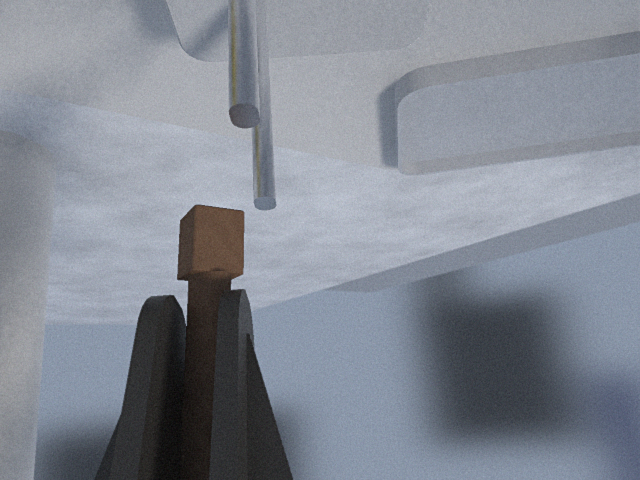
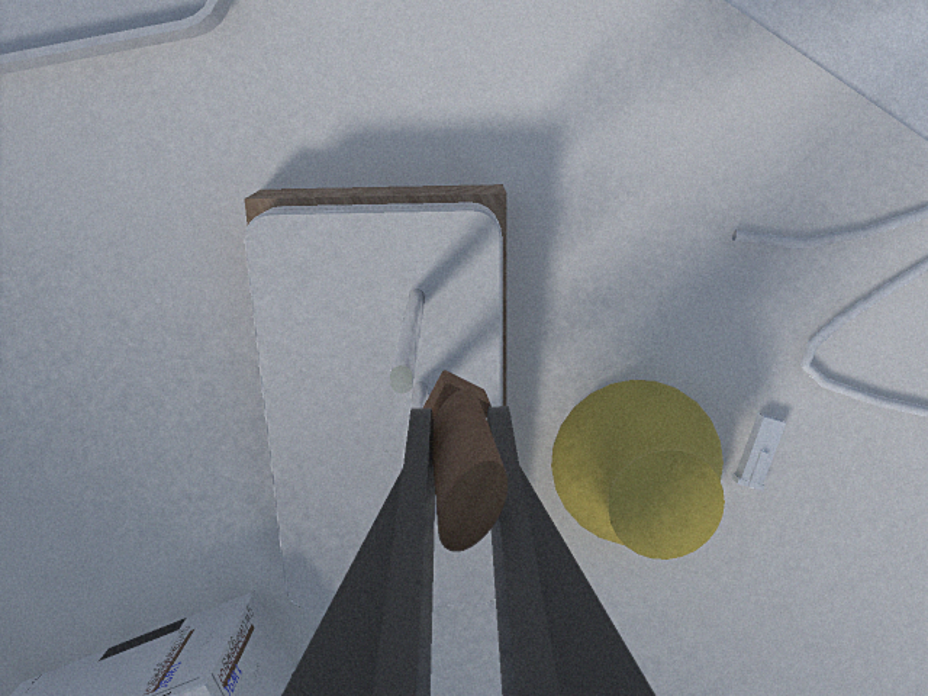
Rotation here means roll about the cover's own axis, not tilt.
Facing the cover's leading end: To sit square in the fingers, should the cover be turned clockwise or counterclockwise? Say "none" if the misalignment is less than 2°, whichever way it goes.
Clockwise
